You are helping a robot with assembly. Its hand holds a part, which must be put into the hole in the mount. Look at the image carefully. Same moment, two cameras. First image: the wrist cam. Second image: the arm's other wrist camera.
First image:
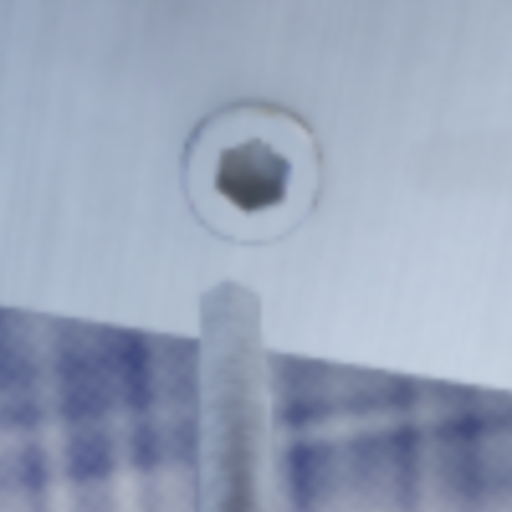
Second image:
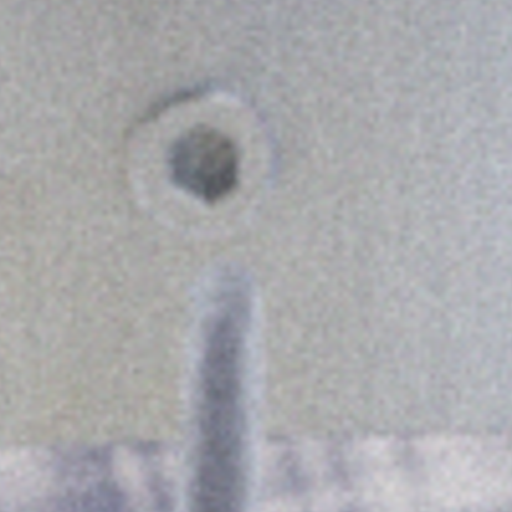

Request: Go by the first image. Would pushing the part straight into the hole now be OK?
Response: No. Roll the part 10.2° clockwise, as seen from its rear end. Shift the part 2 mm right. Then push it straight in.
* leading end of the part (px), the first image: [229, 311]
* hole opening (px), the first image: [252, 178]
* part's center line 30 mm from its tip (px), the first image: [236, 508]
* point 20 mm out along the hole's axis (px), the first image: [258, 278]
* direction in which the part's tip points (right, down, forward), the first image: [-0.02, -0.49, 0.87]
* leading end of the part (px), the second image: [225, 291]
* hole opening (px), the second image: [203, 165]
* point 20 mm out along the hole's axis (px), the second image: [197, 272]
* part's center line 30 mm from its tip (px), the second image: [218, 500]
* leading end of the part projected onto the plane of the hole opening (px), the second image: [230, 155]
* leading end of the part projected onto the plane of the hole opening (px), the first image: [224, 183]
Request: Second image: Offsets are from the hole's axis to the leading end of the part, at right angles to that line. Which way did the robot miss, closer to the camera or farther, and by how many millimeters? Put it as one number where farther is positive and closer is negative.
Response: -1 mm
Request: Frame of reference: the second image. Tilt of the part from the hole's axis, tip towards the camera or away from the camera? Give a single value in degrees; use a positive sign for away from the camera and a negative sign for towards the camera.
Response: 0.0
